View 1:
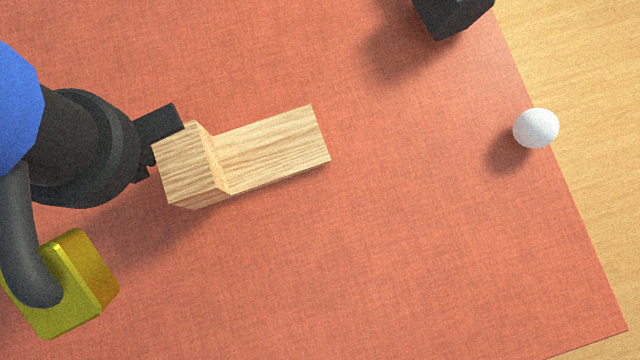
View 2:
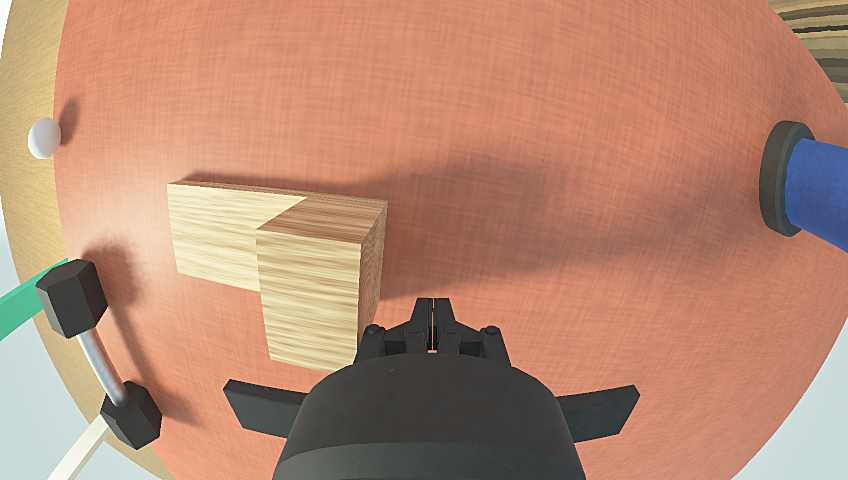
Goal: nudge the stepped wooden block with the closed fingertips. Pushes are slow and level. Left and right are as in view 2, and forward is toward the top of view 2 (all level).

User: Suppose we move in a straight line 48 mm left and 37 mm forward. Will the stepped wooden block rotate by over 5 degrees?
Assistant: Yes.

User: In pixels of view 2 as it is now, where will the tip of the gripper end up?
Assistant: [320, 231]

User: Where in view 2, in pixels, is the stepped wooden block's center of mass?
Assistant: [293, 260]

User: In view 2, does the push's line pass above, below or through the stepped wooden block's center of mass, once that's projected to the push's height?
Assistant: Above it

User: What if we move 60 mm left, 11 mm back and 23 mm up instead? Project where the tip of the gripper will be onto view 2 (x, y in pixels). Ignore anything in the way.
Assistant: [294, 353]

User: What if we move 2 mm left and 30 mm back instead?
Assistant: [428, 359]
